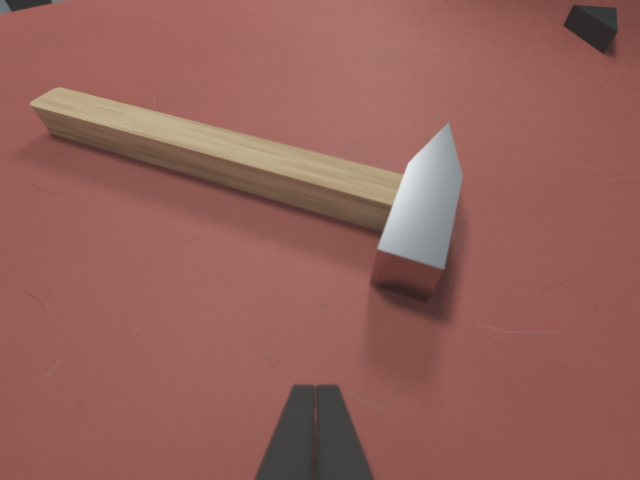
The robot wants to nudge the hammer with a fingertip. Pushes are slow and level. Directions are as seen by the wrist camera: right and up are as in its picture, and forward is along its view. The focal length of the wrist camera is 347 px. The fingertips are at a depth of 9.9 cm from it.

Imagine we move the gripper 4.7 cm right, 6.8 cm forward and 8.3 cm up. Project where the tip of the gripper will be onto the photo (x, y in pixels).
(415, 161)

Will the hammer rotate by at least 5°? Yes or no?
Yes
